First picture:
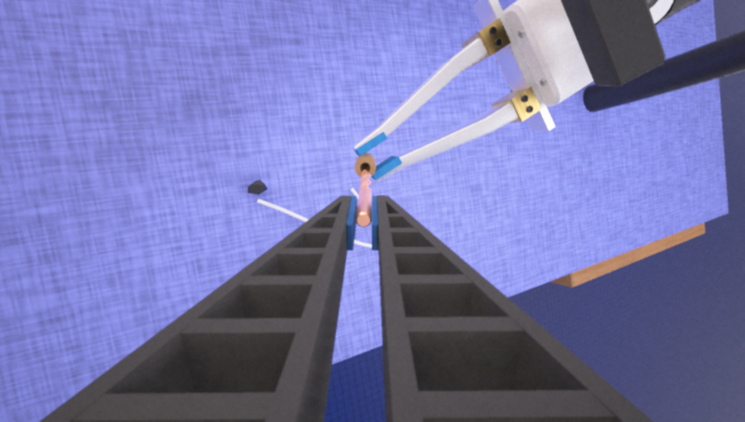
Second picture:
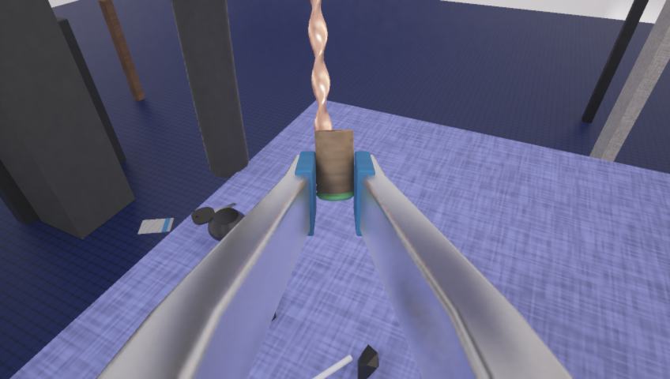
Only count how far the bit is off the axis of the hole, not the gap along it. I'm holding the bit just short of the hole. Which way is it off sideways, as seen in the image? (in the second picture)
Left.
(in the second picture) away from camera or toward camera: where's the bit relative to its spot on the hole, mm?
away from camera, 1.4 mm
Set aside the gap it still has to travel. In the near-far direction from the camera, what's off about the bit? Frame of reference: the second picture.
It's too far from the camera.
